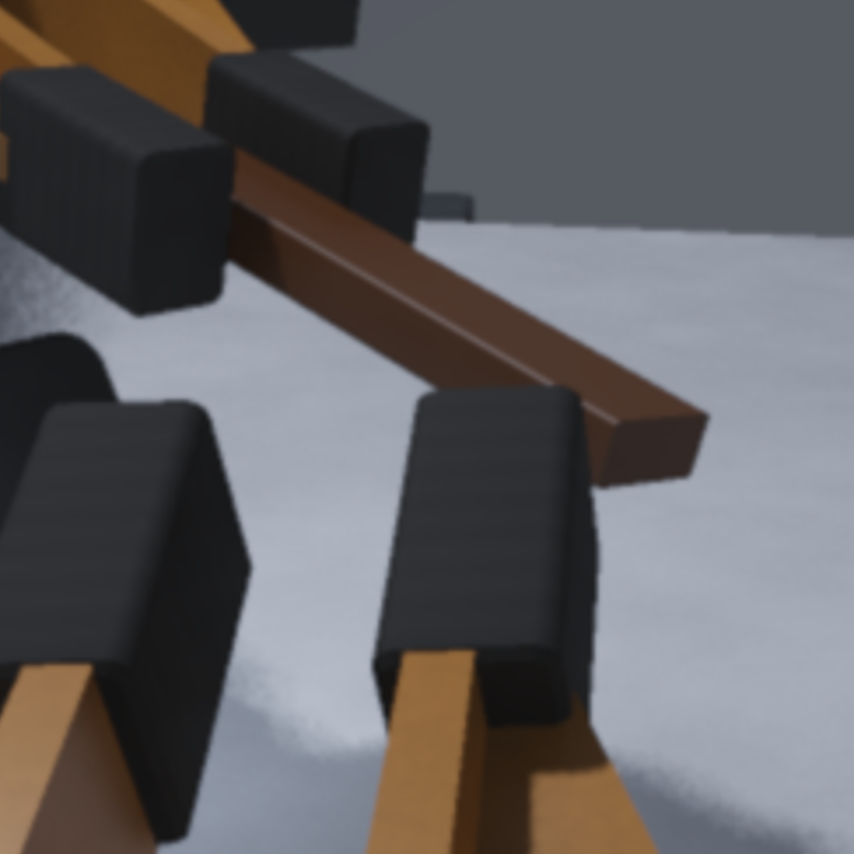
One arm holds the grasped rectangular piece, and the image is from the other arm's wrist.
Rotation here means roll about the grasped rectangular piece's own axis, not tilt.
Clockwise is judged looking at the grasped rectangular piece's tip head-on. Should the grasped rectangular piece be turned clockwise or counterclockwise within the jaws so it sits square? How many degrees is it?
8.6° counterclockwise
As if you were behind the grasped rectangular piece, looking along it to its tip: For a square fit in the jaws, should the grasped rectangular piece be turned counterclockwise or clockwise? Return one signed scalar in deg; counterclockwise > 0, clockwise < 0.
-8.6
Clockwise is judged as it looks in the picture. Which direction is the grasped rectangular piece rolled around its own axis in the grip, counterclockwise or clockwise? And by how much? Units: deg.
8.6° clockwise
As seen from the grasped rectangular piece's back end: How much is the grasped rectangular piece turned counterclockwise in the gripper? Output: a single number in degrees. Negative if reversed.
8.6
